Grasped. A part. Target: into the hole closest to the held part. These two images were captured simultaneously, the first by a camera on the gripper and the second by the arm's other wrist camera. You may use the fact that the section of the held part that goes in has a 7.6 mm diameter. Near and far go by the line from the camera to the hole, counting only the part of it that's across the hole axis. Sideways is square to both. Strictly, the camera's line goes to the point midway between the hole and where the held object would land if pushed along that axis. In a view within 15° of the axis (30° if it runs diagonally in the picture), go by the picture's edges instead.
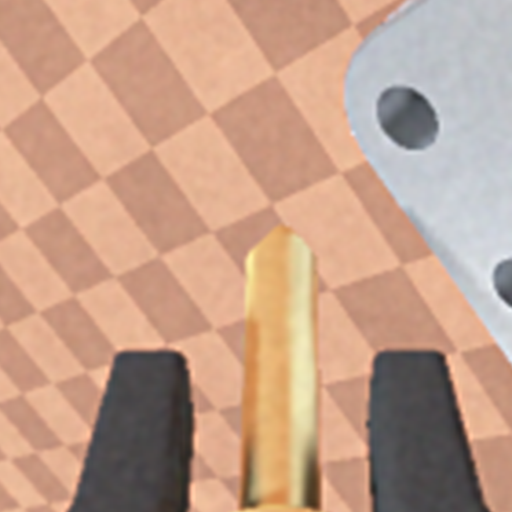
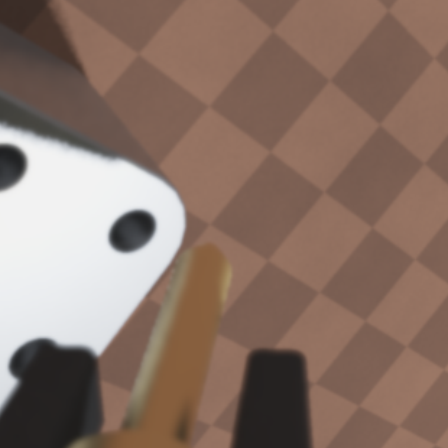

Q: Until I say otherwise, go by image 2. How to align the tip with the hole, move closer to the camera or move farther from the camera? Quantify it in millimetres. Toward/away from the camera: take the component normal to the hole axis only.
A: 3.6 mm farther

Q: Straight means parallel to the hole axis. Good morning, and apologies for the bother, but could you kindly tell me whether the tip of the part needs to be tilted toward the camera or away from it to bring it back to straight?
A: Toward

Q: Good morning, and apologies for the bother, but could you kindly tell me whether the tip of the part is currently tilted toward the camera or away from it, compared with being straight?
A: Away

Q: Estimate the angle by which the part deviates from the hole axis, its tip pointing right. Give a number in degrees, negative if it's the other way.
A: 29

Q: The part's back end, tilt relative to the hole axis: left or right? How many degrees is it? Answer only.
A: 29° left
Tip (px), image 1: [282, 235]
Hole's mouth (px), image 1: [407, 118]
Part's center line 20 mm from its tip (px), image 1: [281, 373]
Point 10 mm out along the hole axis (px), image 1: [361, 164]
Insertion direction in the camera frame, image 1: [0.55, -0.65, 0.53]
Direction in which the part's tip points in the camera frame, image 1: [0.00, -0.80, 0.60]
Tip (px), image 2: [209, 250]
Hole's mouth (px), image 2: [132, 231]
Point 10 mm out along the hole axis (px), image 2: [156, 266]
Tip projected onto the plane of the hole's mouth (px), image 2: [159, 188]
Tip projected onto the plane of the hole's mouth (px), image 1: [367, 150]
